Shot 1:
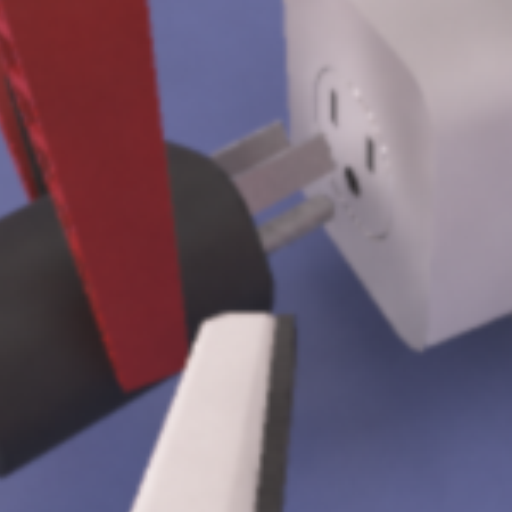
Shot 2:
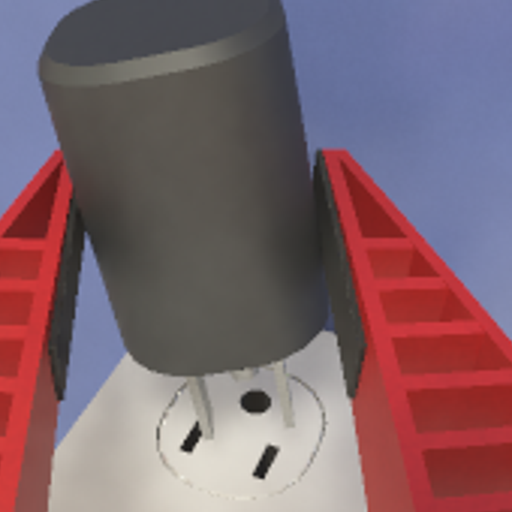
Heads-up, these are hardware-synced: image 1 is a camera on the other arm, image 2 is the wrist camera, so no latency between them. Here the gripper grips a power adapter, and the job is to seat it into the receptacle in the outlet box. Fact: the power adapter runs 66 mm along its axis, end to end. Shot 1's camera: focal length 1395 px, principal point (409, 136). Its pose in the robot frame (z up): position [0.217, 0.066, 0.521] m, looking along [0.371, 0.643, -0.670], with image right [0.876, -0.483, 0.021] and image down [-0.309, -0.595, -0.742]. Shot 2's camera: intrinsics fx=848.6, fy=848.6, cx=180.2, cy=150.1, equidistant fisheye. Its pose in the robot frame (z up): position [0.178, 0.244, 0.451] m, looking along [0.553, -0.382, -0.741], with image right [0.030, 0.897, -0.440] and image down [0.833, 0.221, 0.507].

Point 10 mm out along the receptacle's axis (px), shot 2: (243, 388)
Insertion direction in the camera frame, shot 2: [0.03, 0.83, 0.55]
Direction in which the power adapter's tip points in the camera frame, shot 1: [0.76, -0.42, 0.49]
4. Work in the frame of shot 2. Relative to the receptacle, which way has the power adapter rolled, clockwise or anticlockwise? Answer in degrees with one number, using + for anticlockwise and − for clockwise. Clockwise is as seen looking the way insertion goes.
26
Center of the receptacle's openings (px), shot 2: (242, 426)
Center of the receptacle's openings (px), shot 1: (352, 154)
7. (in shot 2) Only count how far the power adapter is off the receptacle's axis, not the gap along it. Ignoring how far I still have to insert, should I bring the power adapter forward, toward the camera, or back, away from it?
I should bring it forward.
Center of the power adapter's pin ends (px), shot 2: (247, 398)
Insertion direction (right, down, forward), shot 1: [0.88, -0.31, 0.37]
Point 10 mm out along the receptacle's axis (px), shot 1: (295, 174)
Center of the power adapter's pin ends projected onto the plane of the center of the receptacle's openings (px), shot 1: (351, 160)
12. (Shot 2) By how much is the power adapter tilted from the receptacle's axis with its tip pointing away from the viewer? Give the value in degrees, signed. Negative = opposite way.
-4
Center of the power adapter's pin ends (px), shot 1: (317, 172)
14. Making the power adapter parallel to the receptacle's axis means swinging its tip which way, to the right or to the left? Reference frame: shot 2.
Left
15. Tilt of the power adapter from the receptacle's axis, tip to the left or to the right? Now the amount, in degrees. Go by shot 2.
Right, 11°
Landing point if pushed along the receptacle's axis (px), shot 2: (246, 421)
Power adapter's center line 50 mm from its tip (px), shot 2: (183, 126)
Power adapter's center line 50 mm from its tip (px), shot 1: (35, 326)
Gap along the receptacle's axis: 6 mm
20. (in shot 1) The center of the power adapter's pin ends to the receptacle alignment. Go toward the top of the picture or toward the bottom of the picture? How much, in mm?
Up, 1 mm
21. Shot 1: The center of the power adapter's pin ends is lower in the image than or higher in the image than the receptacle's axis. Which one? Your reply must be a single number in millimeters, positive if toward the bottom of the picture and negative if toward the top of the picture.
1
